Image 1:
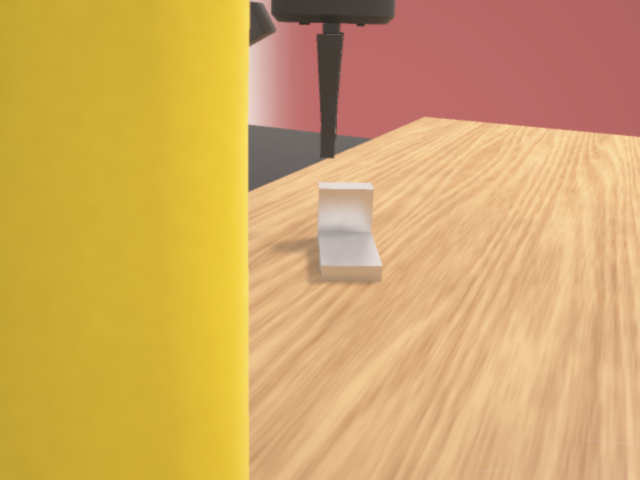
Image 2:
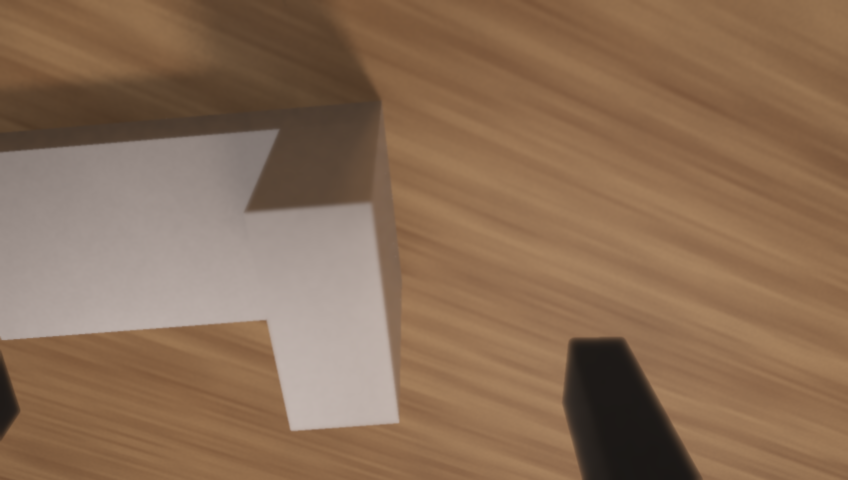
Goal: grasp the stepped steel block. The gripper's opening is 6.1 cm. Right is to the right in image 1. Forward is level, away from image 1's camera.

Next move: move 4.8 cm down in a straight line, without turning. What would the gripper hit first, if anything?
Nothing
